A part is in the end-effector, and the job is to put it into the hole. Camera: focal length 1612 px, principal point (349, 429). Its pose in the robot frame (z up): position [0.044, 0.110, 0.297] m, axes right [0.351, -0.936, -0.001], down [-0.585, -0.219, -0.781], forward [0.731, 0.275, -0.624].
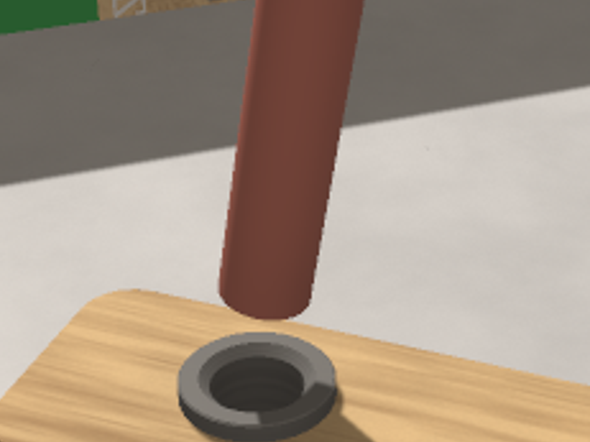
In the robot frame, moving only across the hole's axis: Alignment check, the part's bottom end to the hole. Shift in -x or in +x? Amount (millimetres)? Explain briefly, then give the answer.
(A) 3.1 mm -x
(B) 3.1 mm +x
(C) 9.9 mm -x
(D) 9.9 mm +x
Move right ≈ -2.1 mm, along [0.41, -0.91, 0.00]
Move away from the camera ≈ -2.5 mm, along [0.91, 0.41, 0.00]
x: -2.1 × 0.41 + -2.5 × 0.91 = -3.1 mm
Final answer: A
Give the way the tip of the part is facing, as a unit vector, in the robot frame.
[-0.02, 0.16, -0.99]
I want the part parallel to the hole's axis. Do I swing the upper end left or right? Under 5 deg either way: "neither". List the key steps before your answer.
Tip at (264, 292)
50 mm back along its center line: (304, 38)
If it were straight, that would be at (253, 29)
The difference has a component of 49.7 px right
At about 6.3 px/mm, that's 49.7 / 6.3 = 7.9 mm
Its upper end leans asin(7.9 / 50) = 9° that way, so its tip points left
Final answer: Left
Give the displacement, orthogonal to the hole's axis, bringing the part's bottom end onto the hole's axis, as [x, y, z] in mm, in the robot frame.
[-3.1, 0.8, 0.0]
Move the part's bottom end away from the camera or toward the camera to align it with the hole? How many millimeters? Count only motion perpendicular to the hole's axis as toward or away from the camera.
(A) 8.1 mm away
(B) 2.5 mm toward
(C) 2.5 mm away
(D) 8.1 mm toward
B
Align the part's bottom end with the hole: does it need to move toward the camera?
Yes
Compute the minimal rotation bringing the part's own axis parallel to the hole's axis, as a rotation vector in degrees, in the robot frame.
[-9, -1, 0]
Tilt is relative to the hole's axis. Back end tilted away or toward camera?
toward
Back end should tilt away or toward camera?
away
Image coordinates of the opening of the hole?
(256, 376)
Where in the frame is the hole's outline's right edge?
(304, 374)
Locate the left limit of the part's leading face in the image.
(217, 287)
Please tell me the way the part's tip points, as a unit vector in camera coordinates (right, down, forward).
[-0.16, 0.75, 0.64]
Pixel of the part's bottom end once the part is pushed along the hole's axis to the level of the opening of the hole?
(267, 367)
